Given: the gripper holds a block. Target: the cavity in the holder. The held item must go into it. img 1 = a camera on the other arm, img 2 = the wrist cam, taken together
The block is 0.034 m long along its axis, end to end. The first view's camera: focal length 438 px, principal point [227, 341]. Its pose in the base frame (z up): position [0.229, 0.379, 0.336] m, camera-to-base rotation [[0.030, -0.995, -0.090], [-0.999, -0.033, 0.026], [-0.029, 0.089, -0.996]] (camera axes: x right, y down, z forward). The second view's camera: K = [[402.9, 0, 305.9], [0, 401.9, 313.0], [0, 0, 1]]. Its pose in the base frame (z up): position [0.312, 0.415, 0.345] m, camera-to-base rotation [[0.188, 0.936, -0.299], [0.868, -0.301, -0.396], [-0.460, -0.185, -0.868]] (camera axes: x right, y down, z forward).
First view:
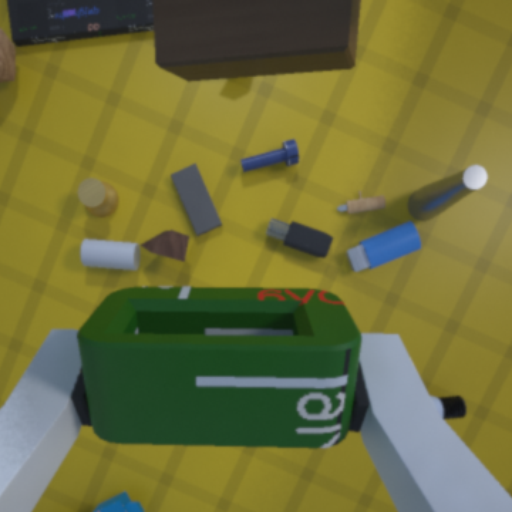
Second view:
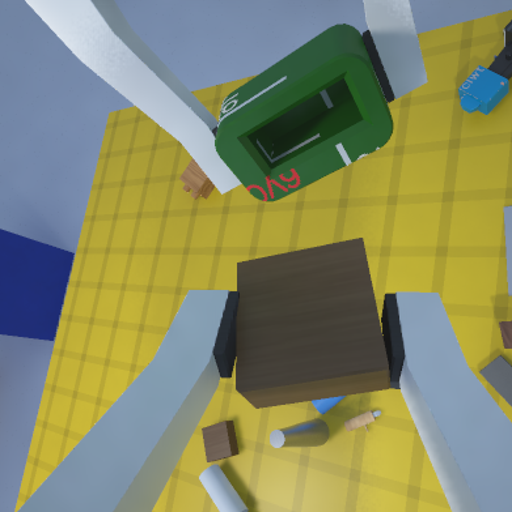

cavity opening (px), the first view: [211, 315]
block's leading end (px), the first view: [255, 68]
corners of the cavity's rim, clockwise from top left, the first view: [135, 301], [293, 303], [301, 331], [118, 328]
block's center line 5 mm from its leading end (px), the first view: [256, 33]
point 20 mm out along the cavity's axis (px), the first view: [209, 205]
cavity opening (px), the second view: [304, 131]
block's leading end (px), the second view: [303, 263]
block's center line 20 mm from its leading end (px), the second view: [310, 331]
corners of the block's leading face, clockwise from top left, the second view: [240, 261], [360, 237], [364, 265], [254, 286]
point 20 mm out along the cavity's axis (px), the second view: [306, 172]
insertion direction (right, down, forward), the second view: [-0.03, -0.80, 0.60]
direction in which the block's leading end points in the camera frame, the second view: [-0.08, -0.85, 0.52]
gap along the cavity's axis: 41 mm
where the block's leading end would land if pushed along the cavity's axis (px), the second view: [300, 170]
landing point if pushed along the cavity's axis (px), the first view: [250, 296]
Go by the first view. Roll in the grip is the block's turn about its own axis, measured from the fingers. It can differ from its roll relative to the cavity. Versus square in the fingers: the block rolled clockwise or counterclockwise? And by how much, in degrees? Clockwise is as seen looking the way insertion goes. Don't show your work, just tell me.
10° counterclockwise
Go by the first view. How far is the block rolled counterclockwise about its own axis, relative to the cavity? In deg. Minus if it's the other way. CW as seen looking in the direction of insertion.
-18
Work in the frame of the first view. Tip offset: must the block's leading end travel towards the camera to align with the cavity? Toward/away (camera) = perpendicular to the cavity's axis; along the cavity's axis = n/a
yes
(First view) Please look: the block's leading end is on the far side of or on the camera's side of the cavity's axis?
far side
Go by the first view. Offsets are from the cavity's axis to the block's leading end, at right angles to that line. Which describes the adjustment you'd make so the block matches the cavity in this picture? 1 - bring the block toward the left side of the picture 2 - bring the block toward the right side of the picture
1
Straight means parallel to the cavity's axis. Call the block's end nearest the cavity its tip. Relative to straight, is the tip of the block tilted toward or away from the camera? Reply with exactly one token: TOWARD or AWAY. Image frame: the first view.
TOWARD
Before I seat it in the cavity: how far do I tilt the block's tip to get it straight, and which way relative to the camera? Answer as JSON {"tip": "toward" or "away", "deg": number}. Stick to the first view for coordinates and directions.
{"tip": "away", "deg": 6}
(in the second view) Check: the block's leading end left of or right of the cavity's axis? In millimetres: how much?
2 mm left
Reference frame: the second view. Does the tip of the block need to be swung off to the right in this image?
Yes.
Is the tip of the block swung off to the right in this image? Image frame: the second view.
No.
